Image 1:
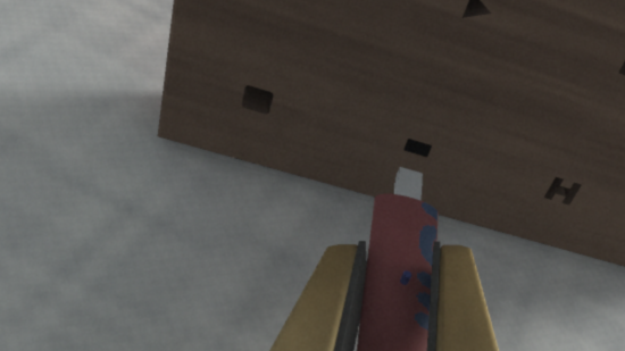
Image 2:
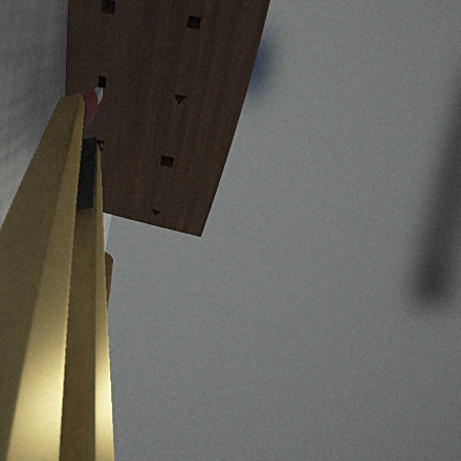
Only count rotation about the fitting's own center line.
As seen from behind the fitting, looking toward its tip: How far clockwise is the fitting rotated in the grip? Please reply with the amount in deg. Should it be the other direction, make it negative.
+19
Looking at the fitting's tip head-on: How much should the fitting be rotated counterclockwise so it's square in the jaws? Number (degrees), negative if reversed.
-19
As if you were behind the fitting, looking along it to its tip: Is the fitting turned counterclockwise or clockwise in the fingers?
Clockwise
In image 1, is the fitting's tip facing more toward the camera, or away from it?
Away
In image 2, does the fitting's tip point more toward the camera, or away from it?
Away
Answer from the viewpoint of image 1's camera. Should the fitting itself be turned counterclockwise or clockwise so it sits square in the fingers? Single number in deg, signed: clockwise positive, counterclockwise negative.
-19
